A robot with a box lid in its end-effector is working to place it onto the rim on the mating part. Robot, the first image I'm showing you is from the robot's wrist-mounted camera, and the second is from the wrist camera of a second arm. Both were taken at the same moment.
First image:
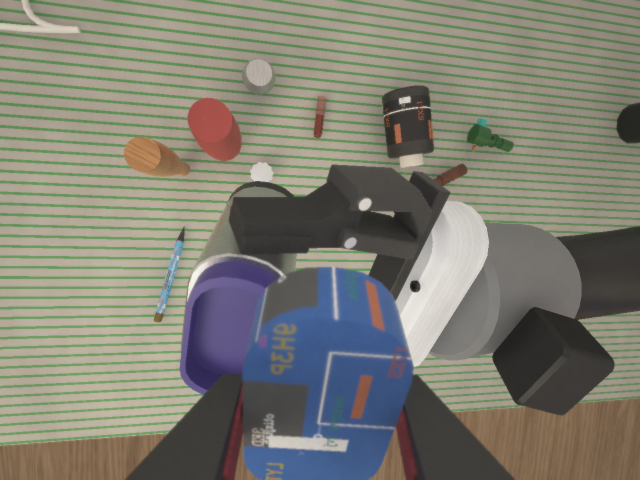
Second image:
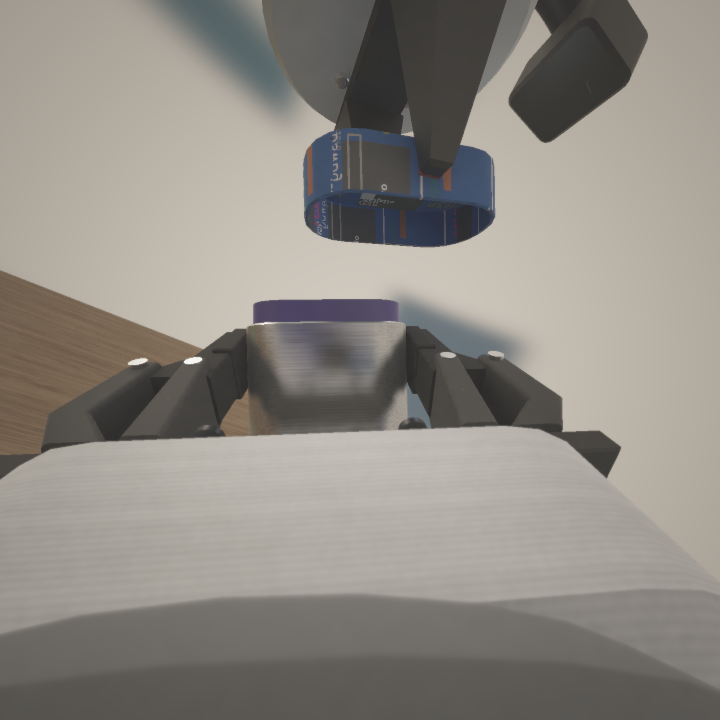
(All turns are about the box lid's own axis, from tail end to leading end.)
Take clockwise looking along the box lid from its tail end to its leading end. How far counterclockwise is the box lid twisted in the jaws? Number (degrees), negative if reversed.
-6

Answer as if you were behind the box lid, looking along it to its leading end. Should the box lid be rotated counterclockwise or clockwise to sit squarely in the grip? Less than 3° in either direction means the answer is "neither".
counterclockwise

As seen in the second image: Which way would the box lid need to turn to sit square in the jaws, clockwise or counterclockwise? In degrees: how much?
clockwise, 6°

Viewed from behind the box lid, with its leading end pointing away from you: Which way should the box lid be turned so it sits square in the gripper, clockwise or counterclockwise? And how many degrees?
counterclockwise, 6°
